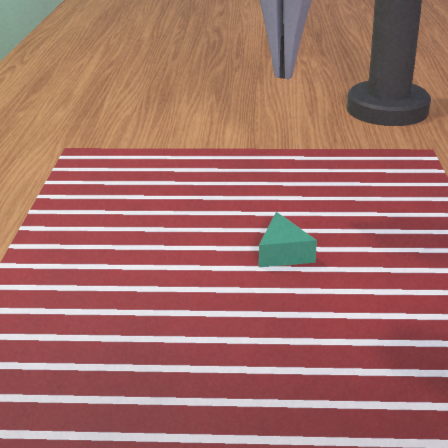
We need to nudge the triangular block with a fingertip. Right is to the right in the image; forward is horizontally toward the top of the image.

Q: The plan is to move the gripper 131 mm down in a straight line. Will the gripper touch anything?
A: Yes
